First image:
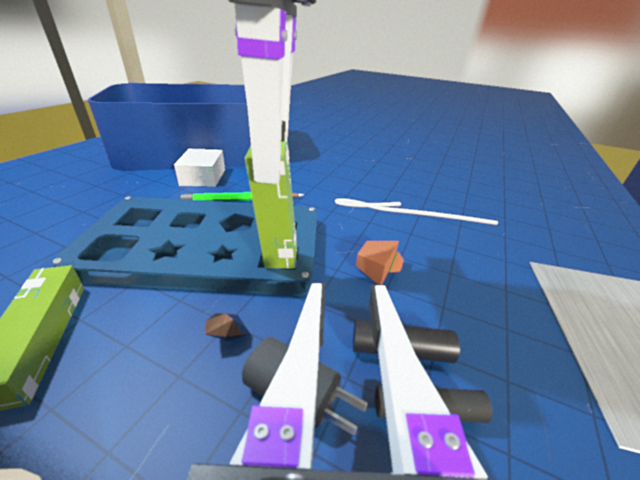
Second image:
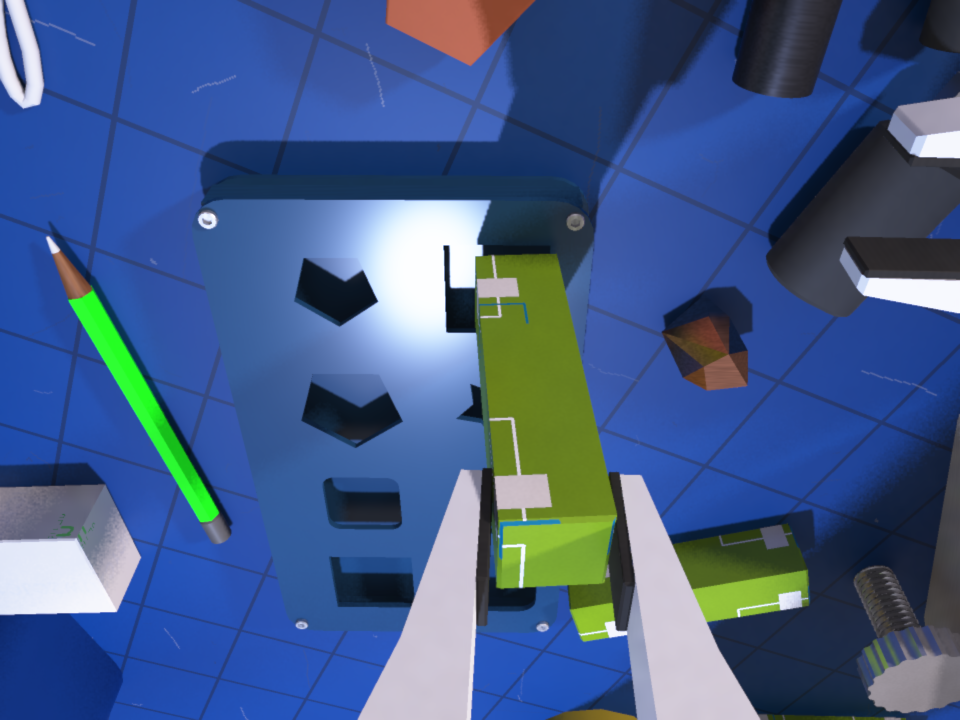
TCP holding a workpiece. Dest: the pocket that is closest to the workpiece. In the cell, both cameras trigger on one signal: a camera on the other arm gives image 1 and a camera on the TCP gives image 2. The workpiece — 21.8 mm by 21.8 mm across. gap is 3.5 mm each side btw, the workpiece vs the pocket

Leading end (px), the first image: (281, 258)
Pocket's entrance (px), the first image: (278, 256)
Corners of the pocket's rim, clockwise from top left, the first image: (263, 244), (298, 246), (295, 269), (256, 267)
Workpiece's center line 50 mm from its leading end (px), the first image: (274, 203)
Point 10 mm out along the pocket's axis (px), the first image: (278, 246)
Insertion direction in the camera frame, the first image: [-0.05, 0.81, 0.58]
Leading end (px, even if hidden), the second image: (514, 286)
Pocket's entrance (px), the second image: (496, 290)
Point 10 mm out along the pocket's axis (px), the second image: (496, 310)
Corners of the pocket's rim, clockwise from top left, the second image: (443, 244), (550, 245), (545, 333), (445, 332)
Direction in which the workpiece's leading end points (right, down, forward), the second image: [-0.05, -0.66, 0.75]
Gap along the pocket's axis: 2 mm
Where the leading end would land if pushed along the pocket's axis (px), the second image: (514, 282)
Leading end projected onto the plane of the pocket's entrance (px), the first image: (281, 260)
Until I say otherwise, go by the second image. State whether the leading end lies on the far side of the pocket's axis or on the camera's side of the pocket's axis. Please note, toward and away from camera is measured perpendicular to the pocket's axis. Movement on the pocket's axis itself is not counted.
Camera's side
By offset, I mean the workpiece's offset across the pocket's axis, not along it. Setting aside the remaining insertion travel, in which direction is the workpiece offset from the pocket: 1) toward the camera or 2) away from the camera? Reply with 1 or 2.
1
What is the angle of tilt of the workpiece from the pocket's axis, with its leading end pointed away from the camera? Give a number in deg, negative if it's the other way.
-4
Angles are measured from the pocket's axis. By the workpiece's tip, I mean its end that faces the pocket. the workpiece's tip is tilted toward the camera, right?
yes
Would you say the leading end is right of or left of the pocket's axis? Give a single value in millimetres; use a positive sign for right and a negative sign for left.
5
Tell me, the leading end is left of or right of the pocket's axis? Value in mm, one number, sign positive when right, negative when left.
5
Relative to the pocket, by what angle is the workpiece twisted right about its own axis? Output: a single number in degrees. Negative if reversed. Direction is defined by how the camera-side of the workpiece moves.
0
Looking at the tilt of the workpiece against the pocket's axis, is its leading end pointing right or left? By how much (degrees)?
Left, 4°
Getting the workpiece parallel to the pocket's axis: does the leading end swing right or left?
Right
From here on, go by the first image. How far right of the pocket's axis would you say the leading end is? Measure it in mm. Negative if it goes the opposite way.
2
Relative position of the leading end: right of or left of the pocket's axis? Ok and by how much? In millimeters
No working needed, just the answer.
Right, 2 mm
